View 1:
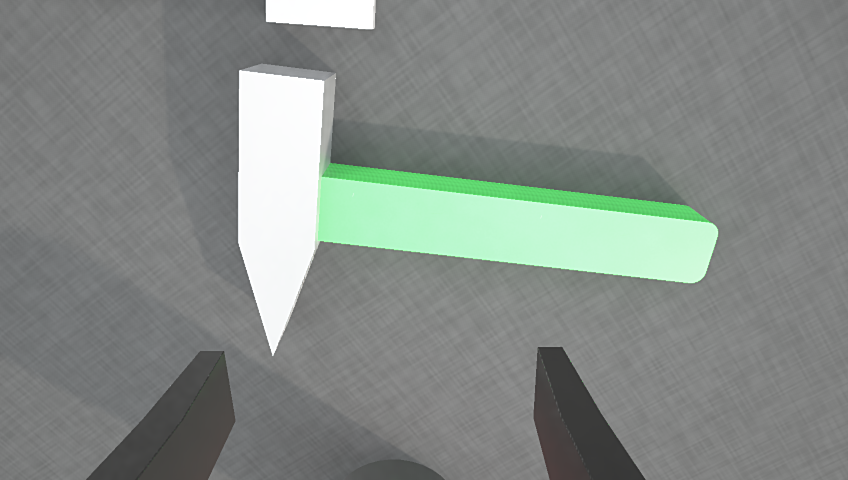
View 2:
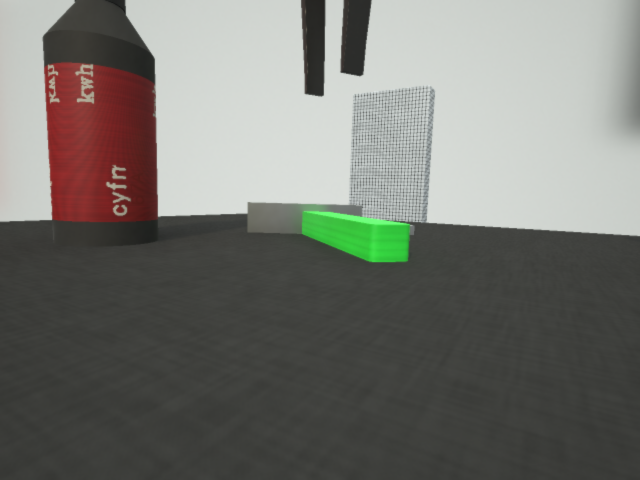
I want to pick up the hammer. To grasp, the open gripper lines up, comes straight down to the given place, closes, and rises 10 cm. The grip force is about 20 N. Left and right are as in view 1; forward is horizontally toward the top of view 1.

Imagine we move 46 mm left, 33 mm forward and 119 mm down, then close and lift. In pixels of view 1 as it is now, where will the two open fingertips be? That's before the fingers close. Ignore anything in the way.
(197, 118) and (361, 115)

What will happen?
It's held firmly, and lifts cleanly.
